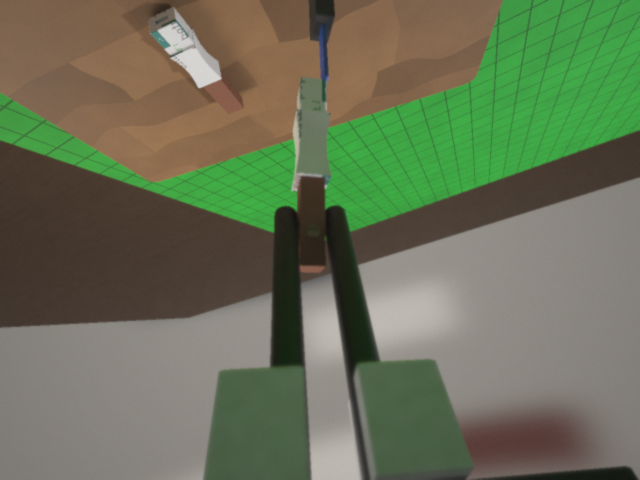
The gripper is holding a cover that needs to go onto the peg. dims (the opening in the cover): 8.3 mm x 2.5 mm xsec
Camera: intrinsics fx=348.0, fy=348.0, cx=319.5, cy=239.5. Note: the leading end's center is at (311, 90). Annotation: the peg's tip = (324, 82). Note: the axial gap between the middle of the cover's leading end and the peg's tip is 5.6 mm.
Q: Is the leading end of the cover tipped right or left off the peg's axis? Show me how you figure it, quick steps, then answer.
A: Leading end at (311, 90)
50 mm back along its center line: (310, 192)
If it were straight, that would be at (314, 189)
The difference has a component of 4.3 px left
At about 2.41 px/mm, that's 4.3 / 2.41 = 1.8 mm
Its rear end leans asin(1.8 / 50) = 2° that way, so its leading end points right
So: Right
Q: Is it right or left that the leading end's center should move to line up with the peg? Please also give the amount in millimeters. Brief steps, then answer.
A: Leading end at (311, 90), peg at (324, 82)
Gap along the axis ≈ 5.6 mm
Pushed straight on, it lands at (310, 80)
Its miss has a component of 14.2 px left
Scale that way ≈ 2.16 px/mm
Offset = 14.2 / 2.16 = 6.6 mm
So: Right, 6.6 mm
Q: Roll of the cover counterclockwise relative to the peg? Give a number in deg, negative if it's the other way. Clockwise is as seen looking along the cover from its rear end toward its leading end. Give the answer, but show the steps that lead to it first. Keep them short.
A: Across its leading end, its midline runs from (298, 89) to (323, 92)
Matched to the peg, that would run from (298, 88) to (323, 92)
So it's rolled about 2° counterclockwise
So: +2
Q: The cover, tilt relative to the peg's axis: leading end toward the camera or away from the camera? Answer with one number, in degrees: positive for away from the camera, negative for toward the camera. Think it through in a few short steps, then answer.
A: Leading end at (311, 90)
50 mm back along its center line: (310, 192)
If it were straight, that would be at (314, 189)
The difference has a component of 3.0 px away from the camera
At about 1.09 px/mm, that's 3.0 / 1.09 = 2.8 mm
Its rear end leans asin(2.8 / 50) = 3° that way, so its leading end points toward the camera
So: -3
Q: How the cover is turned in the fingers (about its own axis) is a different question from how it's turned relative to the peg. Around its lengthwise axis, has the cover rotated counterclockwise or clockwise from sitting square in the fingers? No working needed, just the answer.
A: Clockwise
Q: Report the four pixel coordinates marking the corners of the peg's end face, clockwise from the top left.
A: (325, 77), (327, 77), (324, 87), (322, 87)
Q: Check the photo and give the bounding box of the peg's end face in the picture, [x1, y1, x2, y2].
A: [322, 77, 327, 87]
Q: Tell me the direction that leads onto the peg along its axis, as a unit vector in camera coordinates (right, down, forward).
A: [-0.04, -0.95, 0.32]
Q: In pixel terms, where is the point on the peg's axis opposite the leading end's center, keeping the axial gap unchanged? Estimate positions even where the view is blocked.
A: (325, 92)
